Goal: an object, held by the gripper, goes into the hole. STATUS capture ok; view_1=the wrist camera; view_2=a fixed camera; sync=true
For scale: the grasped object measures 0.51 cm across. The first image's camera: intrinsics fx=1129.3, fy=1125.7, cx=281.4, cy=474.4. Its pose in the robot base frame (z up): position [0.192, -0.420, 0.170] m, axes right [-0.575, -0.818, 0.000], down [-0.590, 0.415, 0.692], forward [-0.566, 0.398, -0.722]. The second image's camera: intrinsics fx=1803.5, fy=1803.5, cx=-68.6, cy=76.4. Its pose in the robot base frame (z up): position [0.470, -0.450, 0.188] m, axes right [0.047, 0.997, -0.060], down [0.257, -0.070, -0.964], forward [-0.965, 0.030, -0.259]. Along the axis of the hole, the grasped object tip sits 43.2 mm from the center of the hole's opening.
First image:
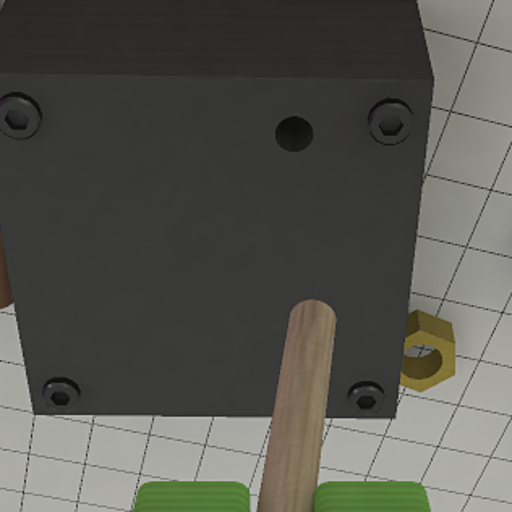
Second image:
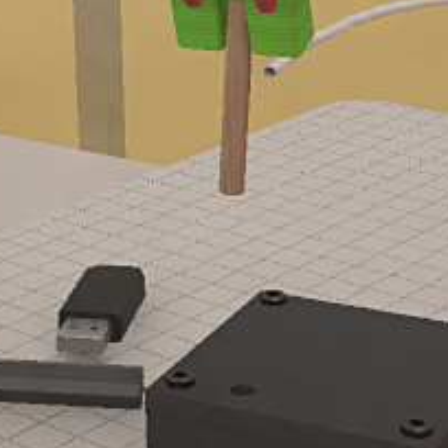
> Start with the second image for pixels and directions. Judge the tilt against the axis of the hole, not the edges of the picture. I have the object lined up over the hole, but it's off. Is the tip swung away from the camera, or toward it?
Away from the camera.
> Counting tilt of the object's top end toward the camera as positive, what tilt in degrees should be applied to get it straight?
-6°
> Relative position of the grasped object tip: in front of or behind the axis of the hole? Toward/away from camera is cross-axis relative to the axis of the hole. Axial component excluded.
behind
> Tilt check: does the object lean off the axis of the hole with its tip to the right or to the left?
left
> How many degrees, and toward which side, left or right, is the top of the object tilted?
4 degrees, right
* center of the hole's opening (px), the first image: (294, 134)
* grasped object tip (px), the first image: (312, 319)
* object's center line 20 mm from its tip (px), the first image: (297, 430)
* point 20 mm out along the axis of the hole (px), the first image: (295, 210)
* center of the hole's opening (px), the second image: (242, 390)
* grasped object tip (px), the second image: (231, 190)
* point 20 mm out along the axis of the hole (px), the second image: (241, 299)
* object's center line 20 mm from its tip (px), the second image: (236, 97)
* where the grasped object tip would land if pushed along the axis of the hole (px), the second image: (235, 388)
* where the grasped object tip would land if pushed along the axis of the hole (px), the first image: (306, 134)
